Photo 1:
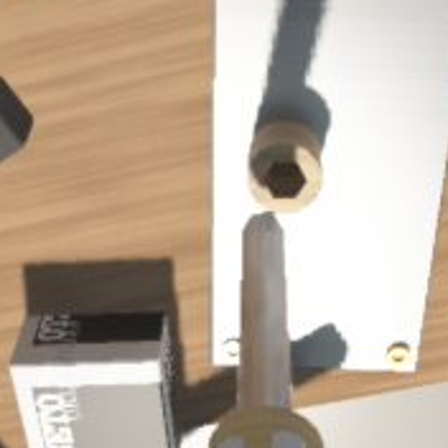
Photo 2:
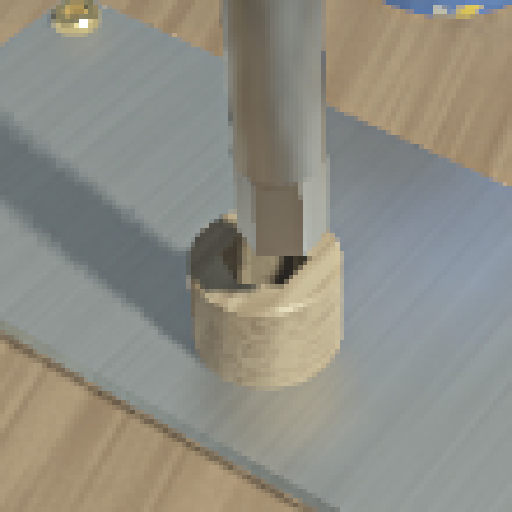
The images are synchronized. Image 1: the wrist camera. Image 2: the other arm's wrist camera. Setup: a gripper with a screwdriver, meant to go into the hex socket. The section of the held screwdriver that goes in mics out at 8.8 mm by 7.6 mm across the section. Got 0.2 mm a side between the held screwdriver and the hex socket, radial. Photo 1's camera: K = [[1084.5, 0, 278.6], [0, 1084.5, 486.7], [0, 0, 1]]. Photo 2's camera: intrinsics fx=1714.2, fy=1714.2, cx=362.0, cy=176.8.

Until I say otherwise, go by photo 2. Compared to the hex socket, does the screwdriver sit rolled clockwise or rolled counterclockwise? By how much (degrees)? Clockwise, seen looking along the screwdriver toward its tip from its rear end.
counterclockwise, 3 degrees

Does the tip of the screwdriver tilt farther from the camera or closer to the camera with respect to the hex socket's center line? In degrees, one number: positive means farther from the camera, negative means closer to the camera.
-1

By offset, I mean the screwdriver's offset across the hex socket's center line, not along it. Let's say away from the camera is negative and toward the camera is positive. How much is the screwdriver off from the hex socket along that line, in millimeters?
+7.0 mm

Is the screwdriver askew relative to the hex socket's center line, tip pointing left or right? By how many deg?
0 degrees

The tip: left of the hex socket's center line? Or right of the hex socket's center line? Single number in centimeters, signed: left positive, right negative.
-0.19

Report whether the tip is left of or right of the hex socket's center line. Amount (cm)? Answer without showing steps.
right, 0.19 cm

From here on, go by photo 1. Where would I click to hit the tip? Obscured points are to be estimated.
x=262, y=228

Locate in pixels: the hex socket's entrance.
x=285, y=180

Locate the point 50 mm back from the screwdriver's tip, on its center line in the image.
x=264, y=363

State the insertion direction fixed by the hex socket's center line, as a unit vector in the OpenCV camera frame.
[-0.01, -0.65, 0.76]

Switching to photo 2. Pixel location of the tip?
x=282, y=232

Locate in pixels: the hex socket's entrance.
x=264, y=256

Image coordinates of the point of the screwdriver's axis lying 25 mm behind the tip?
x=273, y=22

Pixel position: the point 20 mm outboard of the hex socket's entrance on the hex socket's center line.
x=257, y=108

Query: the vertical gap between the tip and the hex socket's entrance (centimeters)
1.01 cm

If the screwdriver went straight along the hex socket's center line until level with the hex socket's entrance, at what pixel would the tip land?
x=285, y=304

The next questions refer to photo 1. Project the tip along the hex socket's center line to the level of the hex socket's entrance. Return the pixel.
x=263, y=205
